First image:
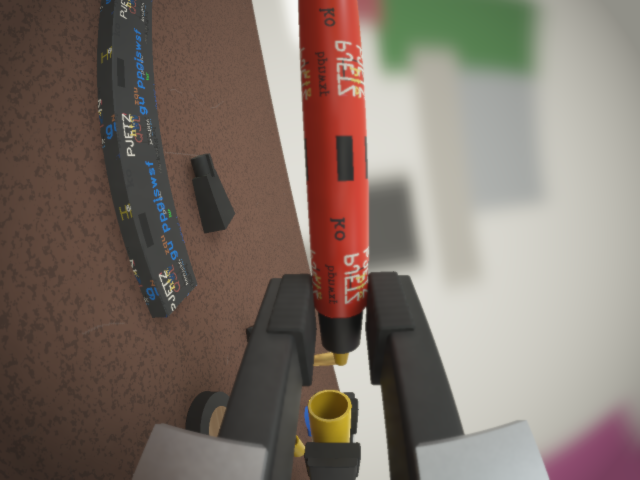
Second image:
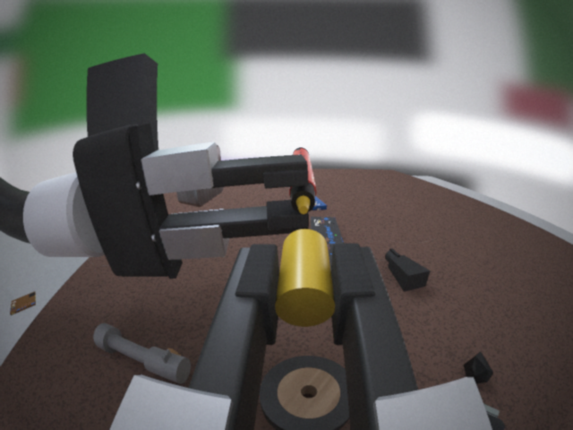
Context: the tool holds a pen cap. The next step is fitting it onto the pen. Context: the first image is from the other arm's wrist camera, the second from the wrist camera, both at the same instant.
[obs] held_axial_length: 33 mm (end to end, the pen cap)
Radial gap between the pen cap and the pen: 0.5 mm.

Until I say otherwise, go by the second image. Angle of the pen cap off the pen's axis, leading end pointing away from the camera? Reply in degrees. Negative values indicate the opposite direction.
0
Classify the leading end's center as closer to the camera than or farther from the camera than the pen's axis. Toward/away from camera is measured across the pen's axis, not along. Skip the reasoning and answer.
Farther
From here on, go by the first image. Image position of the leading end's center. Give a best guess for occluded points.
(329, 404)
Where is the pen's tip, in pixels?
(341, 361)
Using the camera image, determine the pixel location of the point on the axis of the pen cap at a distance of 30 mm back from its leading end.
(330, 439)
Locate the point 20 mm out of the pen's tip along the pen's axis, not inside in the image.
(341, 396)
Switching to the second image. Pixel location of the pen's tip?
(303, 210)
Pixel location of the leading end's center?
(305, 247)
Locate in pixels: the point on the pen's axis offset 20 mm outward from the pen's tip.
(304, 230)
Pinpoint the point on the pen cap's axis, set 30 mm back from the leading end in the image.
(305, 302)
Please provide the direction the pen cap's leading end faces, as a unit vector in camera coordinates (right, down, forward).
[0.06, -0.44, 0.89]
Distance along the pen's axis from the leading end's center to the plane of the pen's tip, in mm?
26.0 mm
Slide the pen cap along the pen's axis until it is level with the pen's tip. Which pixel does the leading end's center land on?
(303, 218)
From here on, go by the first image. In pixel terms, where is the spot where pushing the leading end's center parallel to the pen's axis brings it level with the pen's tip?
(327, 361)
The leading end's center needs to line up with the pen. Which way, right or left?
Right
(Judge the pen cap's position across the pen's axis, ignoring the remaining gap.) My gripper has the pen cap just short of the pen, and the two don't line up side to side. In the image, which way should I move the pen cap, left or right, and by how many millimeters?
Right, 4.8 mm
